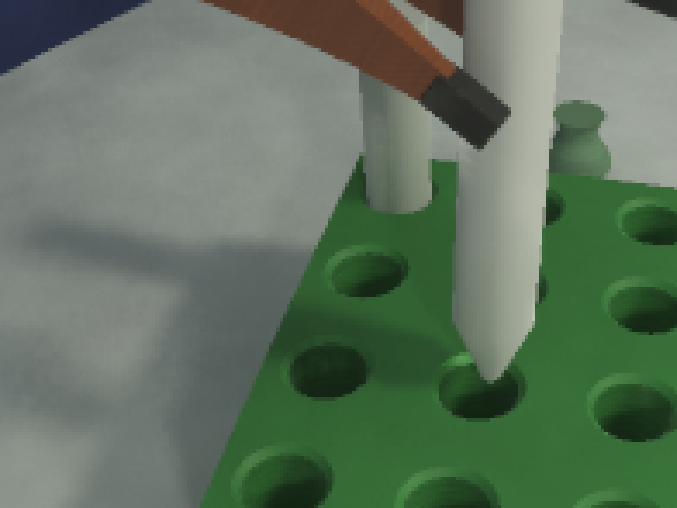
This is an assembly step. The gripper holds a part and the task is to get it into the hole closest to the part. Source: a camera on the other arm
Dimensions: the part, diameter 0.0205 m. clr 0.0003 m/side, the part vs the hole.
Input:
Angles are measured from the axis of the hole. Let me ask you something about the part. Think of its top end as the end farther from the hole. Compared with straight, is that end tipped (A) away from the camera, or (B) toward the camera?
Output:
A
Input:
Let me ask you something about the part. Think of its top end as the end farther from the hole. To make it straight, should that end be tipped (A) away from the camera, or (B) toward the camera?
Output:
B
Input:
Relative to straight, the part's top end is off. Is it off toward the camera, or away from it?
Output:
away
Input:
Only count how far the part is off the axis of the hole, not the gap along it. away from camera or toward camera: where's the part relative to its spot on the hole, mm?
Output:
away from camera, 2.2 mm
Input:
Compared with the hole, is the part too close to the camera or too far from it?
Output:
Too far
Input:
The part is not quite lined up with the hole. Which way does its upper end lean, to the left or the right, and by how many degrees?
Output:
To the right, 2.0°
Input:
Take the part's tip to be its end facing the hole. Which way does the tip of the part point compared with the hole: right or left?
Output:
Left
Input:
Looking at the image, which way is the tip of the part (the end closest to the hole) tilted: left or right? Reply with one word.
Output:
left
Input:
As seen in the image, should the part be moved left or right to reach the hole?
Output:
Left
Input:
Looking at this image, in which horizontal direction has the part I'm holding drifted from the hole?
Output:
To the right.
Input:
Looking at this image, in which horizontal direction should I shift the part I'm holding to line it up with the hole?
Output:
To the left.
